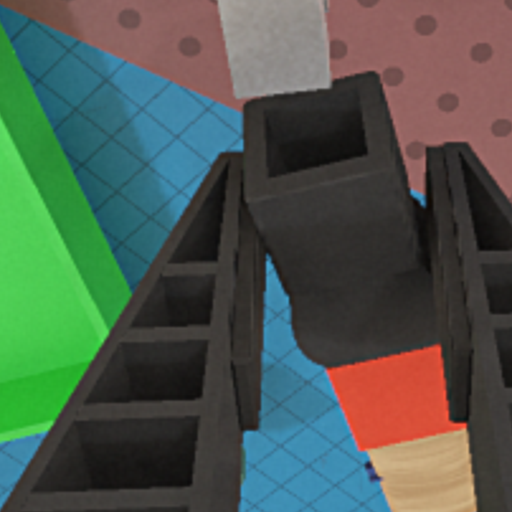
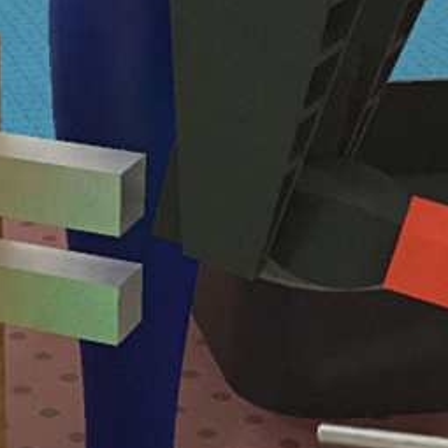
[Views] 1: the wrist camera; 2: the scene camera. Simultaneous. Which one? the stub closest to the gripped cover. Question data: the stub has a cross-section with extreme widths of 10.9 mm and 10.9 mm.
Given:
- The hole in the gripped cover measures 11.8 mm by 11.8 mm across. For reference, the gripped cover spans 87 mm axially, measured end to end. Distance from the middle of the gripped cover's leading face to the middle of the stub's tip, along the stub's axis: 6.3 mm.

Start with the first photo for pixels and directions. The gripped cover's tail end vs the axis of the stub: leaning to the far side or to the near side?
Far side
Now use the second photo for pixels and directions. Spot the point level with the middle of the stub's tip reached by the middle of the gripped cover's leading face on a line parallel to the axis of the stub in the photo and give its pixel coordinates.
(139, 166)
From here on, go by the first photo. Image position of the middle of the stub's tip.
(284, 70)
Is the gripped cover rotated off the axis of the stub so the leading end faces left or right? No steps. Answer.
Left
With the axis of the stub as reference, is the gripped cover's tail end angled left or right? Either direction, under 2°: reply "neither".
Right
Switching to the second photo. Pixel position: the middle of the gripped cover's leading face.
(174, 171)
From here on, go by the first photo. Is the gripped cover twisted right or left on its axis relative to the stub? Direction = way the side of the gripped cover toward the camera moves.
Right
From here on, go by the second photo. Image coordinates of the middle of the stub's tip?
(132, 195)
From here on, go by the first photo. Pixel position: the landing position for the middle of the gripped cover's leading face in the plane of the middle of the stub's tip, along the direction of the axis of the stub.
(307, 84)
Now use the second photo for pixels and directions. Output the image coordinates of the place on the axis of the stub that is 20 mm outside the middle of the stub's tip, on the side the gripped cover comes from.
(246, 213)
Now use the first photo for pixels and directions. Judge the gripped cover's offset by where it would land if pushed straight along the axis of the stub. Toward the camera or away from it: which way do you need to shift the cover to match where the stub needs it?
Away
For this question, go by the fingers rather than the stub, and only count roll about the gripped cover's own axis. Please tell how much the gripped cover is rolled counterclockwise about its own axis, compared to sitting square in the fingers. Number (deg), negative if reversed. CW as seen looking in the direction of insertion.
-3.7
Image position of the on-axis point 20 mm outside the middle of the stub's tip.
(306, 208)
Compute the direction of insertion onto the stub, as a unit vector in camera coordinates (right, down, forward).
[-0.12, -0.90, -0.43]
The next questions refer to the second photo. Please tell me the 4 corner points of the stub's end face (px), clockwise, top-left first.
(120, 174), (145, 154), (144, 214), (119, 236)
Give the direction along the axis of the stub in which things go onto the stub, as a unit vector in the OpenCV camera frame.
[-0.90, -0.20, 0.38]
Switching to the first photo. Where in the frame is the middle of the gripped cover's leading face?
(314, 131)
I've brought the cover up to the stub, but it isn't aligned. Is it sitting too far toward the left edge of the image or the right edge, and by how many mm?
The right edge, 2.4 mm
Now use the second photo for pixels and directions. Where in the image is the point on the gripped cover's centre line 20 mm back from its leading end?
(290, 207)
